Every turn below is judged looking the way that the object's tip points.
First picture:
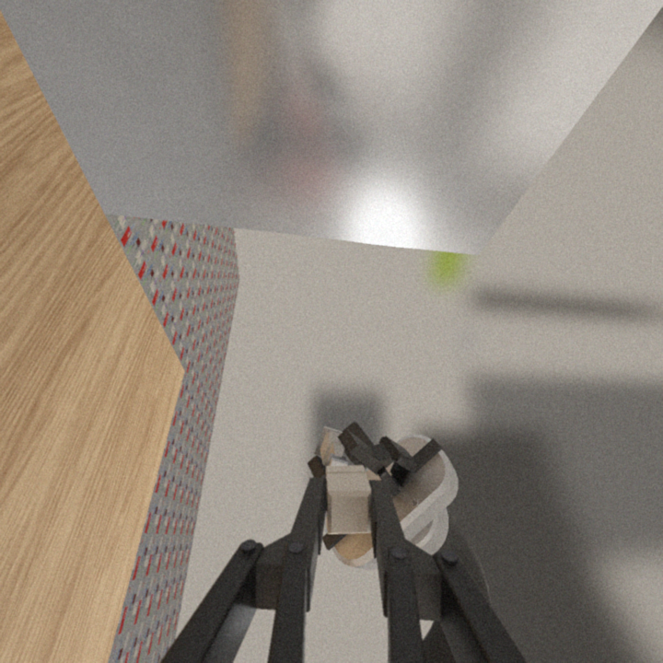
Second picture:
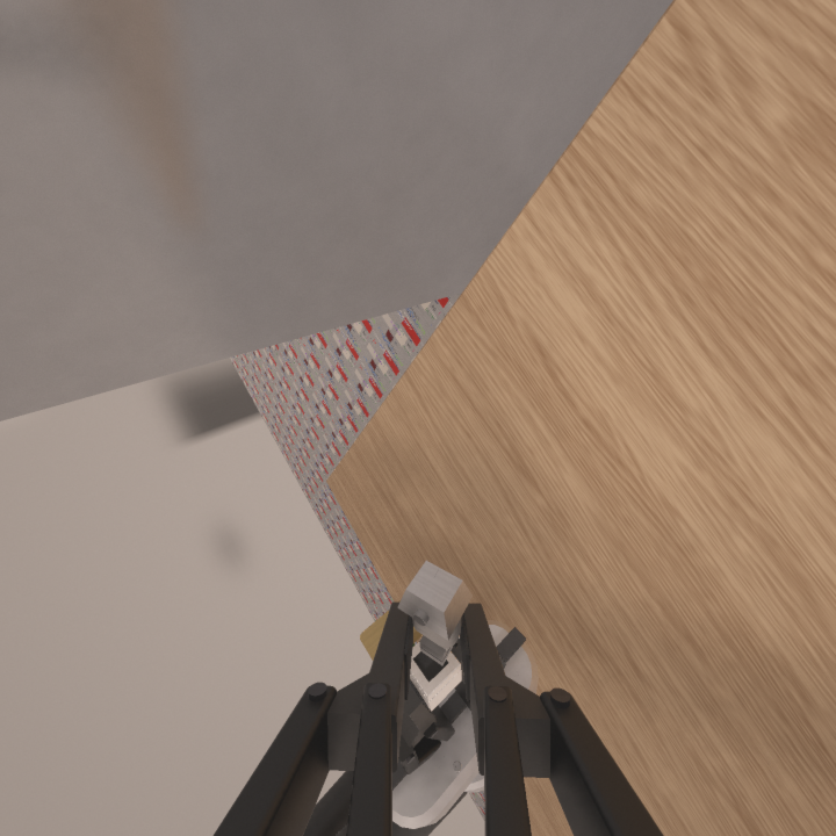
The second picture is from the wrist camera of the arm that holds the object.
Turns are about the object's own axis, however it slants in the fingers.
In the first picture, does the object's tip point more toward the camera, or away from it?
Toward

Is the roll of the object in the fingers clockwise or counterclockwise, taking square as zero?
Clockwise
